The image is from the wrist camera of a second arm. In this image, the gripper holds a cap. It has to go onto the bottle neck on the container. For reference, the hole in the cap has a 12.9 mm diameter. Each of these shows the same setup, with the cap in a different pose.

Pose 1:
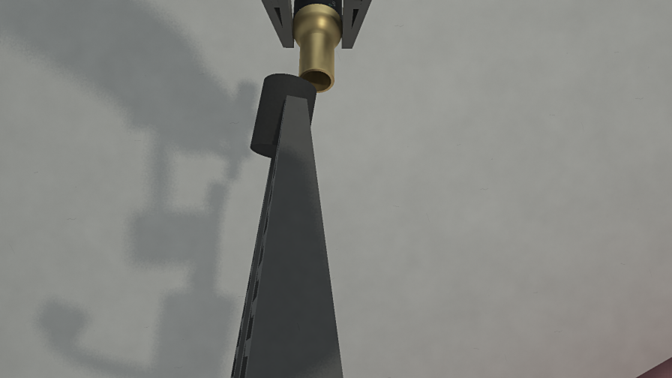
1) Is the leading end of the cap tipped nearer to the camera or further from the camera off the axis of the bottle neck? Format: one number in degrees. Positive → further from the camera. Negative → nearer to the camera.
-16

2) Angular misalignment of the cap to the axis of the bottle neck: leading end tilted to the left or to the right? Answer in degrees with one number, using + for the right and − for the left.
7
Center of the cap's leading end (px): (290, 86)

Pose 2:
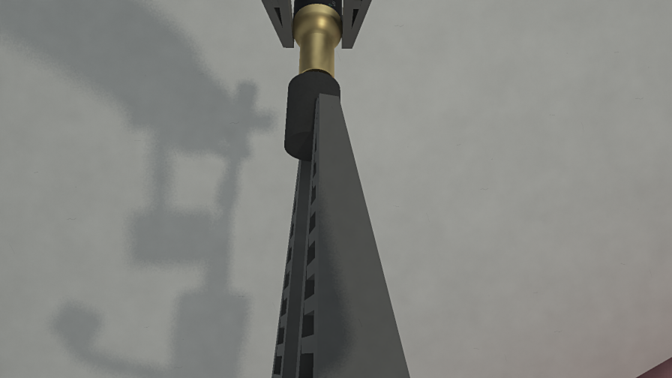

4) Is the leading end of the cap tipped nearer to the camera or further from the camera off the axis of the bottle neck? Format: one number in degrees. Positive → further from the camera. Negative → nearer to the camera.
0

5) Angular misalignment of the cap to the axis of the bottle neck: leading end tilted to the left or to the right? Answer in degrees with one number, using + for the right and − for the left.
0
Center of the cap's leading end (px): (314, 89)
